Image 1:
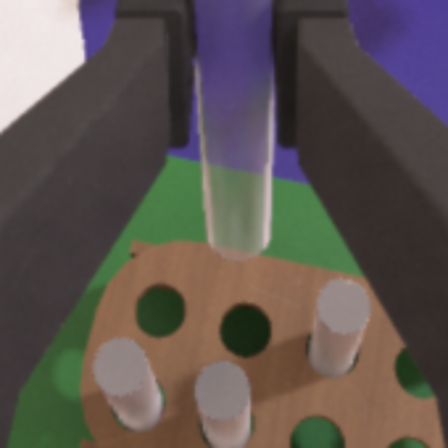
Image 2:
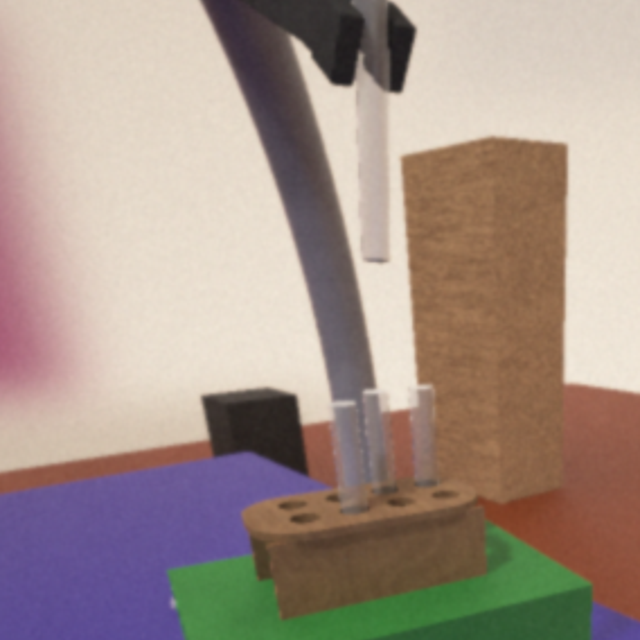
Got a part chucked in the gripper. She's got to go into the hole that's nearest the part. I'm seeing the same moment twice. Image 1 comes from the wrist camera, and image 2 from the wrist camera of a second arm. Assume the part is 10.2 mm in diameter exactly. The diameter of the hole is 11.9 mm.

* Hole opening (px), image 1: (245, 329)
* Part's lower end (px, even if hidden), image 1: (238, 233)
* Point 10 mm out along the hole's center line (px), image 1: (245, 319)
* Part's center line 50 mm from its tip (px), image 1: (234, 61)
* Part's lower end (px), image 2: (375, 260)
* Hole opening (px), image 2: (401, 502)
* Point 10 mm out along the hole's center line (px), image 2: (399, 477)
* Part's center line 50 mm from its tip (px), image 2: (372, 82)
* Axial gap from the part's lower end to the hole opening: 0.086 m
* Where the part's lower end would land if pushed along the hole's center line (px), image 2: (397, 499)
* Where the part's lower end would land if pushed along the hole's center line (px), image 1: (243, 346)
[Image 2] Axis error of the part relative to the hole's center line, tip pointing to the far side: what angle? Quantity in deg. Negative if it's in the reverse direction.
7.7
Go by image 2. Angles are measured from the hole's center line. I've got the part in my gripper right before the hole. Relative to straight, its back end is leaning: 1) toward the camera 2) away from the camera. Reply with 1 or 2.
1
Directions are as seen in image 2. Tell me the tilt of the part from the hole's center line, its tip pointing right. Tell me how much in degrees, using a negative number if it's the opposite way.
-4.4
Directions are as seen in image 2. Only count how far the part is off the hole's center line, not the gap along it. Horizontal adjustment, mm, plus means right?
1 mm
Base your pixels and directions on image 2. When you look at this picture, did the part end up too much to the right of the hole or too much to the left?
left
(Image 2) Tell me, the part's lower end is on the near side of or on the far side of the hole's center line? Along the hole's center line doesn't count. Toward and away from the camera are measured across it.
Far side
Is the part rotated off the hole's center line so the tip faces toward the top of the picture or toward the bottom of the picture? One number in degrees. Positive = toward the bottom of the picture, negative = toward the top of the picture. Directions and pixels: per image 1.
8.9
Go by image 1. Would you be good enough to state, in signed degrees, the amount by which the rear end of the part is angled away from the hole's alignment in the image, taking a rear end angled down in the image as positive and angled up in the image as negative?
-8.9°
